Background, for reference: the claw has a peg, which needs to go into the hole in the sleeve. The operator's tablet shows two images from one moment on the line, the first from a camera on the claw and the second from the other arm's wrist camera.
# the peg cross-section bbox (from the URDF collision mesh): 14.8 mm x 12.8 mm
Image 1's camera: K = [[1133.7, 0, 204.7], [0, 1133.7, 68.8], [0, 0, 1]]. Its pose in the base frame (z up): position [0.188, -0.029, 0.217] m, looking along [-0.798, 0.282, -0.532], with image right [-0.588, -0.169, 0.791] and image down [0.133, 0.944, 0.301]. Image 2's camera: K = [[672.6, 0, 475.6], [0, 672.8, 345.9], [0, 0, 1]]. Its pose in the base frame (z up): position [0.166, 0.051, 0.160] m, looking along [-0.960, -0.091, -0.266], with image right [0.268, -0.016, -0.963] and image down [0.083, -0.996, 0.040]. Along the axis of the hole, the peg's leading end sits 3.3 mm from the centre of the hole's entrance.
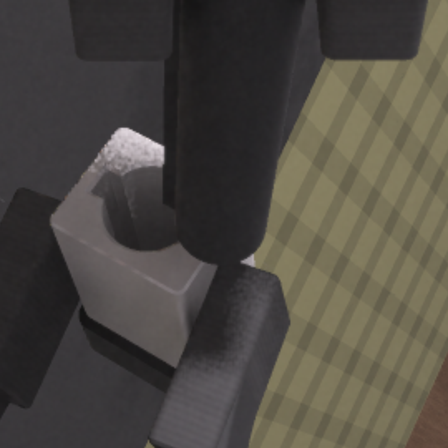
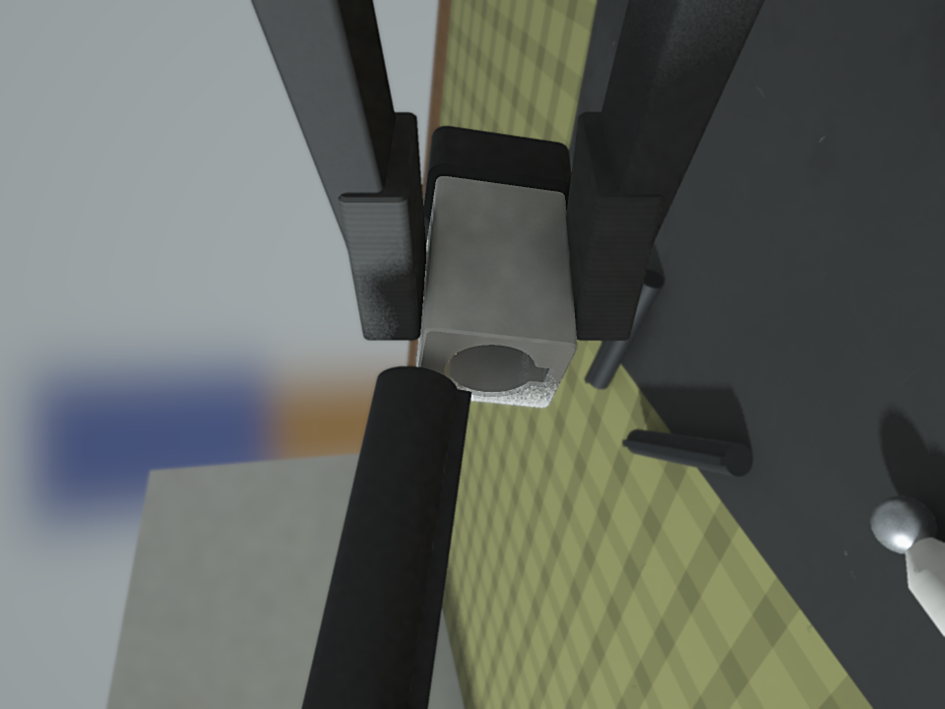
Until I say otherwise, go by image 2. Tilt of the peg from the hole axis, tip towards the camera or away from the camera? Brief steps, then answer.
If it were straight, the peg would be seen about 58° from end-on
It's seen about 62° from end-on
Its tail end leans 62 - 58 = 4° away from the camera, so its tip points towards the camera
Final answer: Towards
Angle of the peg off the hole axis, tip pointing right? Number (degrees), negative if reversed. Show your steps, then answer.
Tip at (417,387)
30 mm back along its center line: (379,586)
If it were straight, that would be at (400,584)
The difference has a component of 22.1 px left
At about 7.7 px/mm, that's 22.1 / 7.7 = 2.9 mm
Its tail end leans asin(2.9 / 30) = 6° that way, so its tip points right
Final answer: 6
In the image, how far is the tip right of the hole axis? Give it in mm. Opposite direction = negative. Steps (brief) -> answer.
Tip at (417,387), hole at (491,372)
Gap along the axis ≈ 3.3 mm
Pushed straight in, it lands at (418,369)
Its miss has a component of 73.2 px left
Scale that way ≈ 6.33 px/mm
Offset = 73.2 / 6.33 = 11.6 mm
Final answer: -11.6
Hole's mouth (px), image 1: (148,205)
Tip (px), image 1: (220,223)
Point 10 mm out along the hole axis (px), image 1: (140,171)
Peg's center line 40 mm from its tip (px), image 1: (237,53)
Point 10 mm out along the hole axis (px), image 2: (491,428)
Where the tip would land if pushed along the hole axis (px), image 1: (221,233)
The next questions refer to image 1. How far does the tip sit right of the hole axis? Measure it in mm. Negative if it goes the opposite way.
9.5
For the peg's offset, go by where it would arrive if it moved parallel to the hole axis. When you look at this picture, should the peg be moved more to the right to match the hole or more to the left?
left
